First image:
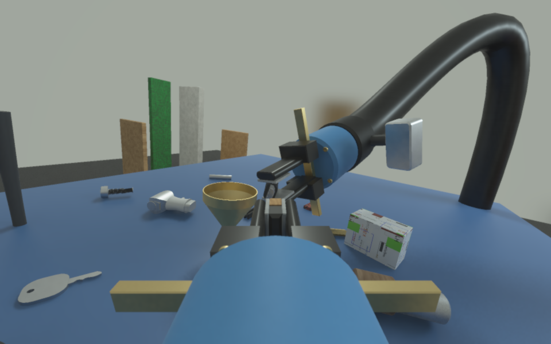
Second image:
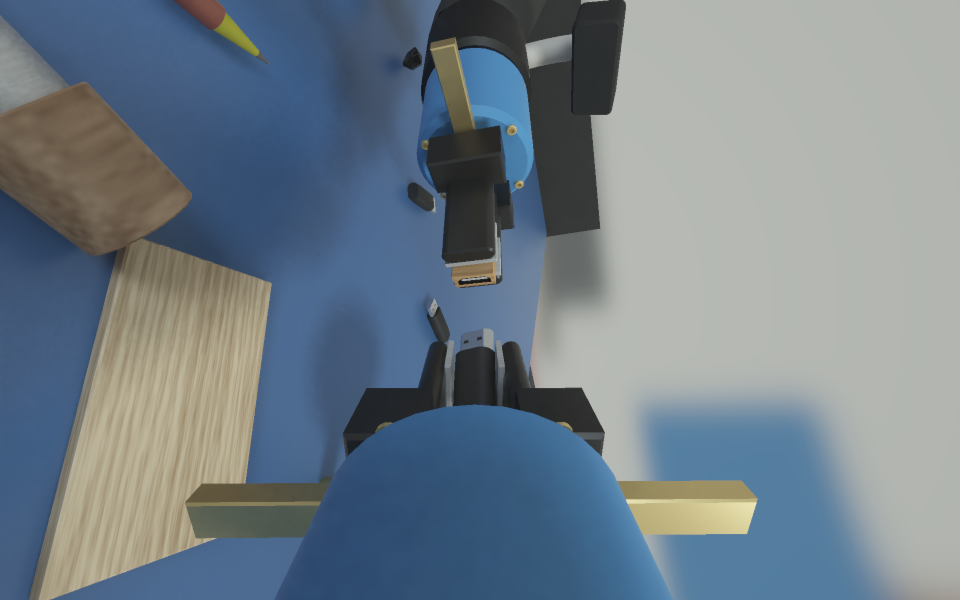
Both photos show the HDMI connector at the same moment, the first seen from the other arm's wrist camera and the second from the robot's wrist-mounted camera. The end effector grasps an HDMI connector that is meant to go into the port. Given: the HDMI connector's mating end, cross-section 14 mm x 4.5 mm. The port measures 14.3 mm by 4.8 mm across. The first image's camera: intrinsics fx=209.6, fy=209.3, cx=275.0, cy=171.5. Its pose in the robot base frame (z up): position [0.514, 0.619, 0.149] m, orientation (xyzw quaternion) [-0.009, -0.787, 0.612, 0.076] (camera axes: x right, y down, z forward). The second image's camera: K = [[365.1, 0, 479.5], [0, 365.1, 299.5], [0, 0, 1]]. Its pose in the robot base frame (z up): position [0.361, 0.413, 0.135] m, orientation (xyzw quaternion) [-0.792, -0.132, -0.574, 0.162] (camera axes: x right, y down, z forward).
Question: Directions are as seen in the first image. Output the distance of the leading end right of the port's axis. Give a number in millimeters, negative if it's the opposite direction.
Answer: -5
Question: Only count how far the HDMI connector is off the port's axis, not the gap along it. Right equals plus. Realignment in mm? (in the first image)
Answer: 5 mm
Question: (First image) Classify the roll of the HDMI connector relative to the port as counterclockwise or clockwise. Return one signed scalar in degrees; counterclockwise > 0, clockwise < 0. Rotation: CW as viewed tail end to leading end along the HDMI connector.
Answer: 19.6
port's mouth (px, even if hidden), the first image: (275, 209)
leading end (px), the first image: (269, 196)
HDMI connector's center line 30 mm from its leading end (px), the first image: (271, 183)
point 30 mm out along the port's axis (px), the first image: (275, 193)
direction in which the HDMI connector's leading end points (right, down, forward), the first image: [-0.03, 0.29, -0.96]
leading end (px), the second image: (475, 332)
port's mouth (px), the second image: (474, 280)
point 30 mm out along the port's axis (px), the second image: (473, 345)
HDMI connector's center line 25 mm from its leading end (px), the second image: (474, 393)
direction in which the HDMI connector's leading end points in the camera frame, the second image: [0.02, -0.84, 0.54]
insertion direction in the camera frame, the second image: [0.00, -0.86, 0.51]
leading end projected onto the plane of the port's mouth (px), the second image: (476, 286)
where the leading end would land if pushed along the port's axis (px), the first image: (269, 209)
